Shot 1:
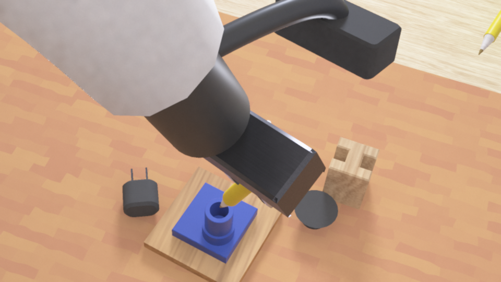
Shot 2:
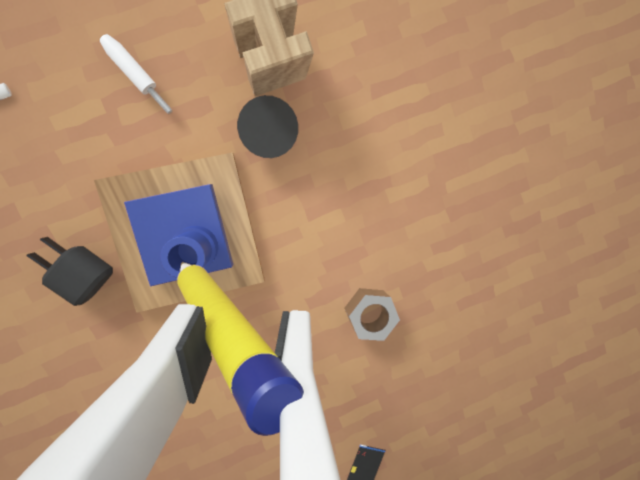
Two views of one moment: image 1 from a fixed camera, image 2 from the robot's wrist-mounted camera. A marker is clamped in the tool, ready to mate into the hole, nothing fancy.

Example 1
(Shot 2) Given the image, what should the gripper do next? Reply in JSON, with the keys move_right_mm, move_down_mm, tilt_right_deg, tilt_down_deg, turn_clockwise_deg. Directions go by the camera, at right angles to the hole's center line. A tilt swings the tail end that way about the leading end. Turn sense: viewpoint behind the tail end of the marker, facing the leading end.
{"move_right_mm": -2.0, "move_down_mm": -1.2, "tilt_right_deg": -22, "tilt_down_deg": -3, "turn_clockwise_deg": 0}
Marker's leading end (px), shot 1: x=220, y=207
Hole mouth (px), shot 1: x=219, y=210
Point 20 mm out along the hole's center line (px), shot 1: x=219, y=196
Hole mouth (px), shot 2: x=182, y=258
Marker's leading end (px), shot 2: x=182, y=263
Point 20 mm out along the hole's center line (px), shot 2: x=172, y=266
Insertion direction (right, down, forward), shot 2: [-0.14, -0.15, 0.98]
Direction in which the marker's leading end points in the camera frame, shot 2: [-0.49, -0.18, 0.85]
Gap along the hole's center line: 8.5 mm
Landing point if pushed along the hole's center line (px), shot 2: x=186, y=260
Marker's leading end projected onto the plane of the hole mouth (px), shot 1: x=220, y=212

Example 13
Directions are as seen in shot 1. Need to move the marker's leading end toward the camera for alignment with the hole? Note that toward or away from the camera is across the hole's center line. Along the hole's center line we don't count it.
No

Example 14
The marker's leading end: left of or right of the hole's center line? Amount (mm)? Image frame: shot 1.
0.8 mm right

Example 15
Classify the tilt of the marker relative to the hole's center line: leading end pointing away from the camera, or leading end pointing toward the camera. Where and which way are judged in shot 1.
Away

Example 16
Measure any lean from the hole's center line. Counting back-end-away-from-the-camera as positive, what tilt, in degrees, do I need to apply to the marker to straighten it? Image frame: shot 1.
16.2 degrees
